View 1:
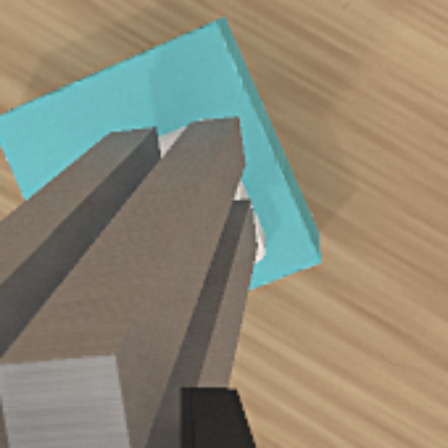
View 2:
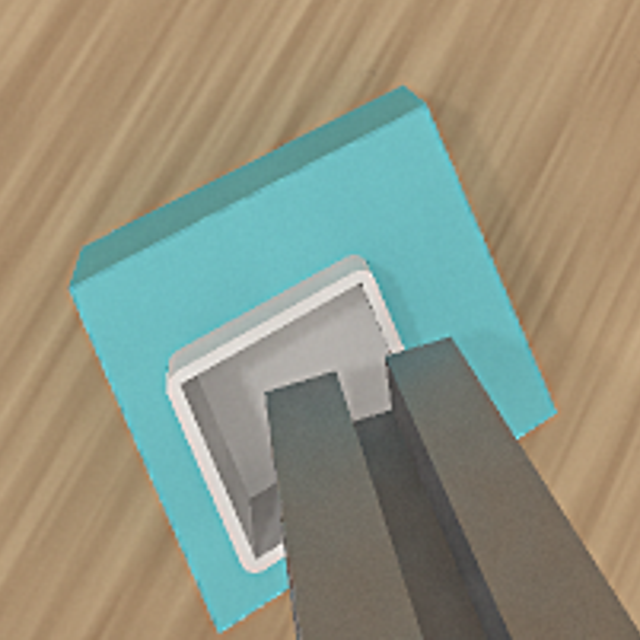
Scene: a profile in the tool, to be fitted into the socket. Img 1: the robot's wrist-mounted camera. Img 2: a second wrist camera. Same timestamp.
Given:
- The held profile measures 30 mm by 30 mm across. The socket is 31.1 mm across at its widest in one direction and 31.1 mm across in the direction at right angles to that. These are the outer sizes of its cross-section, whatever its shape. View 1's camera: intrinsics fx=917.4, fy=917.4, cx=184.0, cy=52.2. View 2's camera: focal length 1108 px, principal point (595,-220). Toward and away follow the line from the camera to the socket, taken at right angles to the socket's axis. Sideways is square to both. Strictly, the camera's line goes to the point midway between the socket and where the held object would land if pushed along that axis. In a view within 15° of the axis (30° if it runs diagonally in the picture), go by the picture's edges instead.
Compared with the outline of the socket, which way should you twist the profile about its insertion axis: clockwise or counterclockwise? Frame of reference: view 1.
Twist it counterclockwise.
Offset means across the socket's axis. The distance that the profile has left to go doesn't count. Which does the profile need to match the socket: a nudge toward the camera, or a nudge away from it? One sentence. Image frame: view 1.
It needs a nudge away from the camera.
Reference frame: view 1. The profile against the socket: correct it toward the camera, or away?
away
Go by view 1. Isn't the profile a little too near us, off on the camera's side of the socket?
Yes
